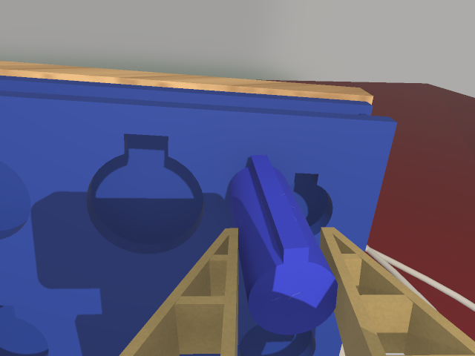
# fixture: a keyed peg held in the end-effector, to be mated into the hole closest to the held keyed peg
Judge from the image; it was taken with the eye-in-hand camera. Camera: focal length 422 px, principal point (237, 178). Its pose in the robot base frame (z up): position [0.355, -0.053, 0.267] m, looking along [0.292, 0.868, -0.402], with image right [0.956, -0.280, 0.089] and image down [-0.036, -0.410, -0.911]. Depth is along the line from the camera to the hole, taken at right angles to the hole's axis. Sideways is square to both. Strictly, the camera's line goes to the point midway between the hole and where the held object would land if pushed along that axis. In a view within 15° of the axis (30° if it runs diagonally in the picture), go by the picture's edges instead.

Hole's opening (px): (300, 211)
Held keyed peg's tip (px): (258, 192)
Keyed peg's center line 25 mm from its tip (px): (270, 228)
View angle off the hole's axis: 32°
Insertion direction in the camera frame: [-0.08, -0.41, 0.91]
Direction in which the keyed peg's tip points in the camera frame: [-0.10, -0.41, 0.91]
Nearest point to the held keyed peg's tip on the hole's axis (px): (302, 215)
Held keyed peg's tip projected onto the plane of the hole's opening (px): (257, 188)
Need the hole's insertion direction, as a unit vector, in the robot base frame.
[0.20, 0.98, 0.00]
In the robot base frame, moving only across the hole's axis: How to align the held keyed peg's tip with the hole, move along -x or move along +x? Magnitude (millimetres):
16.9 mm +x
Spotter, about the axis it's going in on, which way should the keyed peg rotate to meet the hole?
Clockwise
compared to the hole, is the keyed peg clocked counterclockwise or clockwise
counterclockwise
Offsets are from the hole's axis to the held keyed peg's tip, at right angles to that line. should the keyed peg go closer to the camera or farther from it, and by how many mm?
farther from the camera, 15.3 mm
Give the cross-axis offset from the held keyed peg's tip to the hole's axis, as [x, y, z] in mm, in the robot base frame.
[16.9, -3.5, -8.8]
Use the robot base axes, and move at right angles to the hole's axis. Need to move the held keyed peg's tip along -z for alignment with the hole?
Yes
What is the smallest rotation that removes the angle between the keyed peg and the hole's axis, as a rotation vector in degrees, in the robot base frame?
[0, 0, -1]
